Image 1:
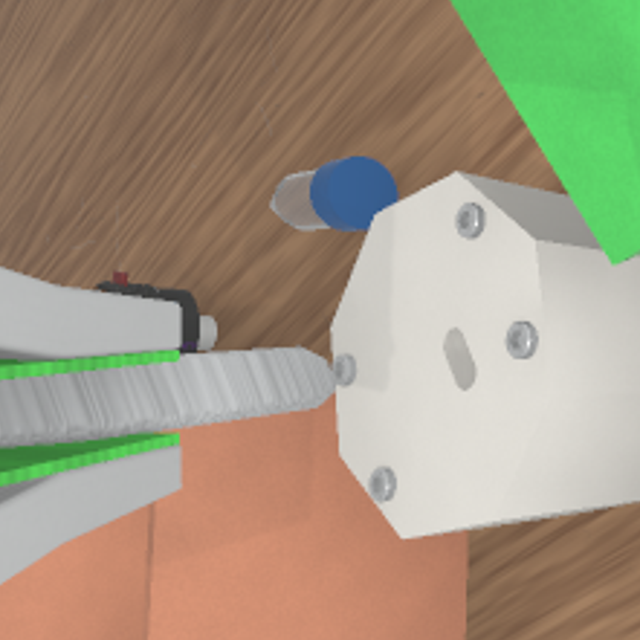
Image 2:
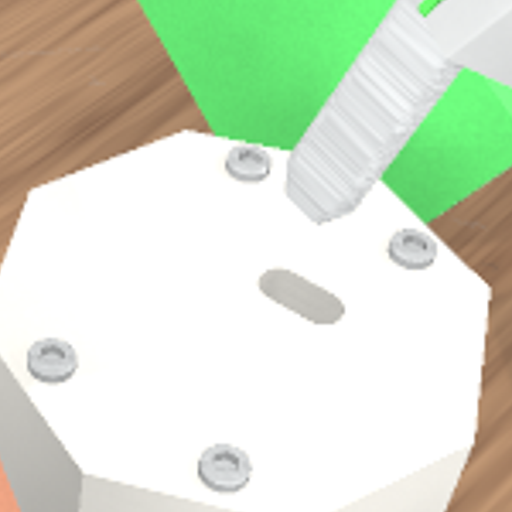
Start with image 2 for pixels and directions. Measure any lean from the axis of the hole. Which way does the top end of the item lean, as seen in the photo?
Right
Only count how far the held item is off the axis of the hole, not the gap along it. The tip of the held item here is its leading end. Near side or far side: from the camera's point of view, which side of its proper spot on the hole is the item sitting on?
Near side
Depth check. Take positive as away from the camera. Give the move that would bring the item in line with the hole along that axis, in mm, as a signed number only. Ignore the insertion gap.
+5.2
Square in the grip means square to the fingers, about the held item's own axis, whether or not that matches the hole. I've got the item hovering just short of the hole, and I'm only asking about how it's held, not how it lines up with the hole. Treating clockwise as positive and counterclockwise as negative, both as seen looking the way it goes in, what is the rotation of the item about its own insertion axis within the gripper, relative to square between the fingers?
-26°
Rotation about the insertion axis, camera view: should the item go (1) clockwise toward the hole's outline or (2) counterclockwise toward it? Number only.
2
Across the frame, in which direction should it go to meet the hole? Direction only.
right
